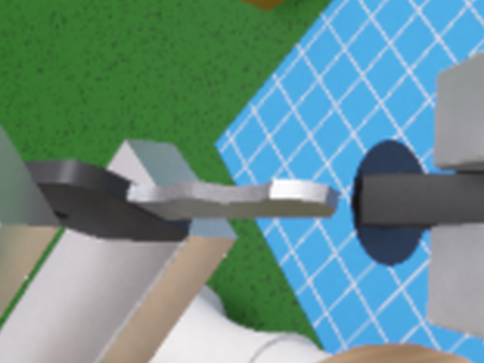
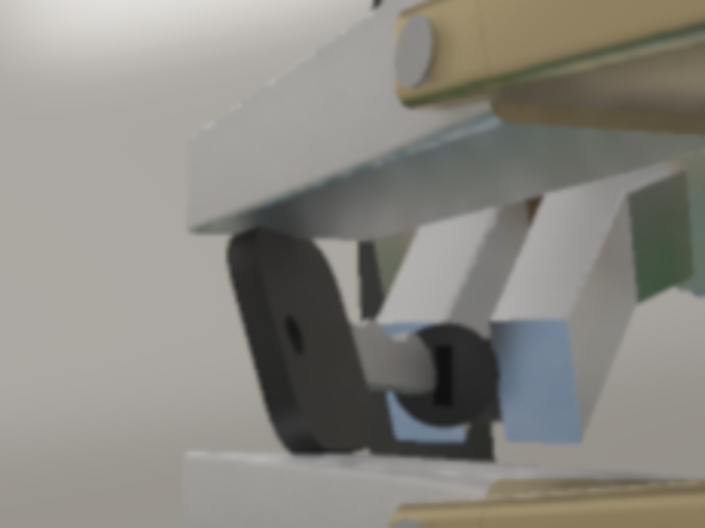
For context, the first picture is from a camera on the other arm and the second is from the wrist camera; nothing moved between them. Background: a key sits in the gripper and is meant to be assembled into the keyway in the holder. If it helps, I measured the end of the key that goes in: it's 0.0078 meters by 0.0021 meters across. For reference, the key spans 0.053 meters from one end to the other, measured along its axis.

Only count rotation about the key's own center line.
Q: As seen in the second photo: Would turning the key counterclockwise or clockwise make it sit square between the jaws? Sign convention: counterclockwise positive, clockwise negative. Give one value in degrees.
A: -17
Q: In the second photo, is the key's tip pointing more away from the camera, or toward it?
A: away
